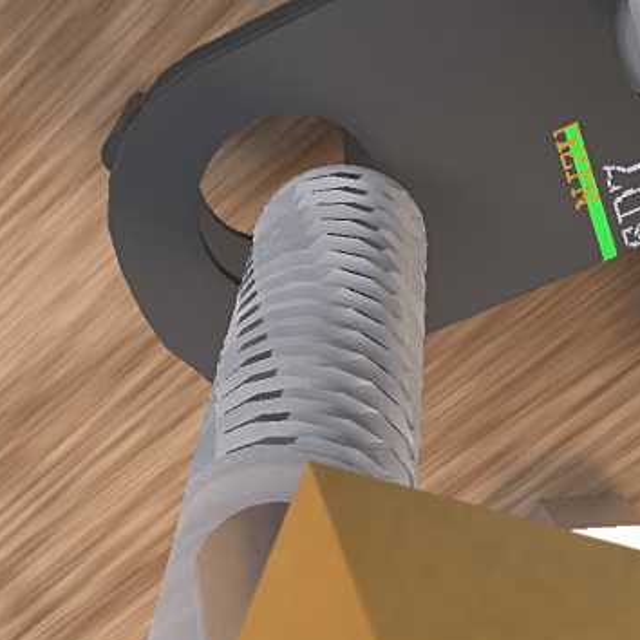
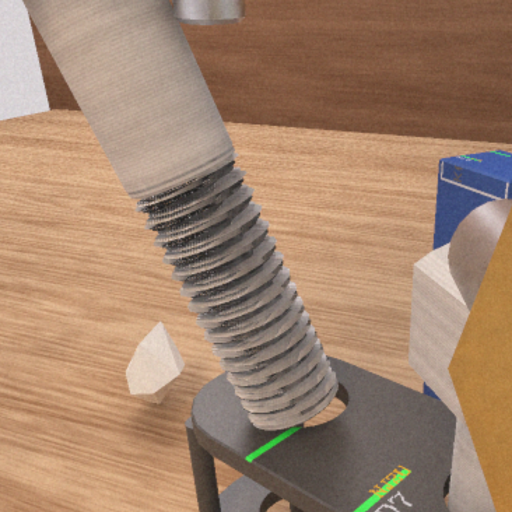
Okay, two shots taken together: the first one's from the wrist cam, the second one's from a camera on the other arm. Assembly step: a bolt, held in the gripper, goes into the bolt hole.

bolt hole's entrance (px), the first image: (288, 209)
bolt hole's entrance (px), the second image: (298, 398)
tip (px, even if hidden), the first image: (339, 240)
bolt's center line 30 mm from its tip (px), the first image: (315, 399)
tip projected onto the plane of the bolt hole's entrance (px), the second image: (295, 415)
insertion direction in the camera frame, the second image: [0.00, 0.86, 0.52]
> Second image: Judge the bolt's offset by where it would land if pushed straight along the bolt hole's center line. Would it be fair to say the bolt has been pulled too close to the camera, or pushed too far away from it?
pulled
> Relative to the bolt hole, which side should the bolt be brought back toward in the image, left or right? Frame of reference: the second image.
Right
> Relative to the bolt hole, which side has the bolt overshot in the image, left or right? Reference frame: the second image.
Left
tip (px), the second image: (295, 401)
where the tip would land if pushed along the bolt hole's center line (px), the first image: (336, 234)
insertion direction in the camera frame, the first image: [0.06, -0.42, 0.91]
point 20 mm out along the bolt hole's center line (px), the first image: (303, 245)
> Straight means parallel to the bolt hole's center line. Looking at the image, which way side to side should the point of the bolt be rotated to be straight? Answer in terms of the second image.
Left
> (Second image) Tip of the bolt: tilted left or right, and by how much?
Right by 20°
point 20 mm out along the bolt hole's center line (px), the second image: (294, 313)
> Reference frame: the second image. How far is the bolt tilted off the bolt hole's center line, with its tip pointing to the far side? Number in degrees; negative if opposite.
-3
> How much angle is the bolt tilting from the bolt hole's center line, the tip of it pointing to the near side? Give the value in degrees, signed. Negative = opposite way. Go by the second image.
3
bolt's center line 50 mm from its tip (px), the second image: (177, 163)
